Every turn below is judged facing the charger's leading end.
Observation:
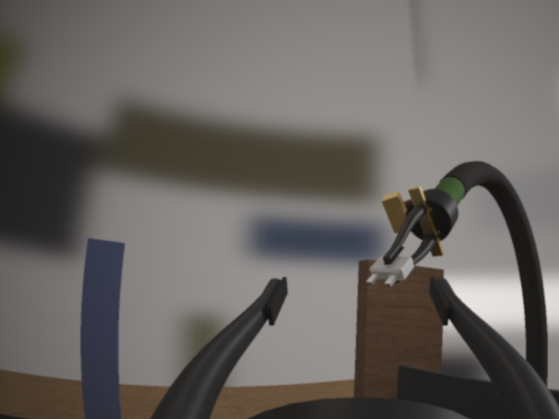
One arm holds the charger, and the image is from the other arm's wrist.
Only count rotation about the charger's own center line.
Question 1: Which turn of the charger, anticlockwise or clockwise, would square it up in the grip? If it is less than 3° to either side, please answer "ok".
Anticlockwise
